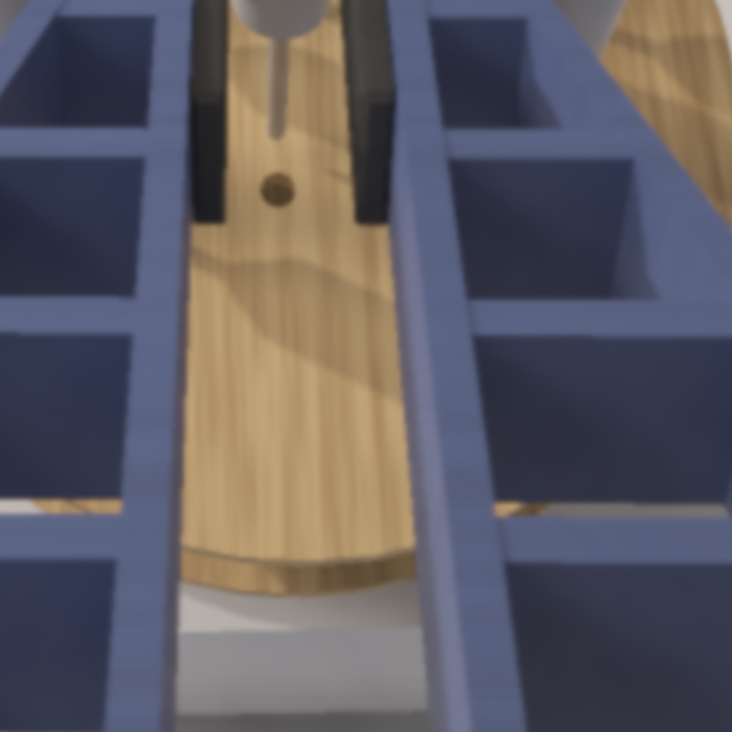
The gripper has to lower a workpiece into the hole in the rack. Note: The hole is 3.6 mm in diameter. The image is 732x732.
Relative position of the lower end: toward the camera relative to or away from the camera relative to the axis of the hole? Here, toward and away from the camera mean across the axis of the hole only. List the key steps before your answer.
Lower end at (275, 140), hole at (278, 189)
Gap along the axis ≈ 2.4 mm
Pushed straight in, it lands at (275, 149)
Its miss has a component of 40.7 px away from the camera
Scale that way ≈ 9.78 px/mm
Offset = 40.7 / 9.78 = 4.2 mm
Answer: Away
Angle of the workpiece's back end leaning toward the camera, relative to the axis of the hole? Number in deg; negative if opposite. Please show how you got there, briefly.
If it were straight, the workpiece would be seen about 21° from end-on
It's seen about 21° from end-on
Its back end leans 21 - 21 = 0°
Answer: 0
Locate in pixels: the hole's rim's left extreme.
(259, 189)
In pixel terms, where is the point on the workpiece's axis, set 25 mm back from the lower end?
(279, 36)
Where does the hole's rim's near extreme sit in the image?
(277, 207)
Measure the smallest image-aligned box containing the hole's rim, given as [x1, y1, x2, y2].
[259, 172, 296, 207]
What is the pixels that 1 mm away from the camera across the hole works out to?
9.9
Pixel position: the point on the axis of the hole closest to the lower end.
(278, 181)
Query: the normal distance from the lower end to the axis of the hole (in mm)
4.2 mm
